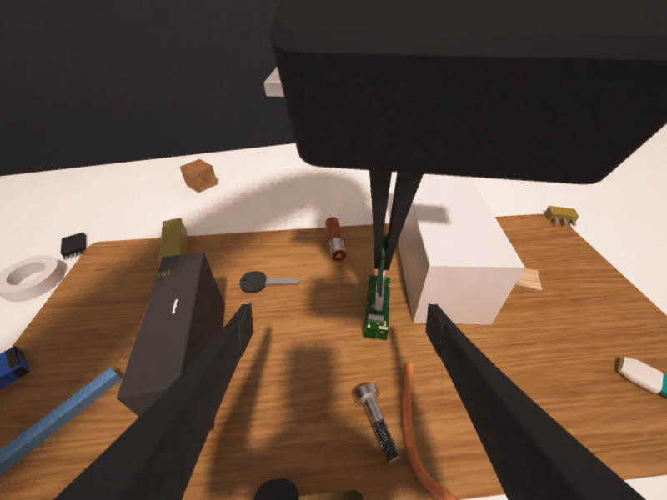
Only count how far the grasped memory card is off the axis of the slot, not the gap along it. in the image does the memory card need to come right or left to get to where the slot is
right
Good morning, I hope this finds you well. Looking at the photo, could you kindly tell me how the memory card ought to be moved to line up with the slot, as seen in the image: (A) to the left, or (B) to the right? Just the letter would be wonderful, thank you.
B
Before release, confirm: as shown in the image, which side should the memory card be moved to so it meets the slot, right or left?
Right
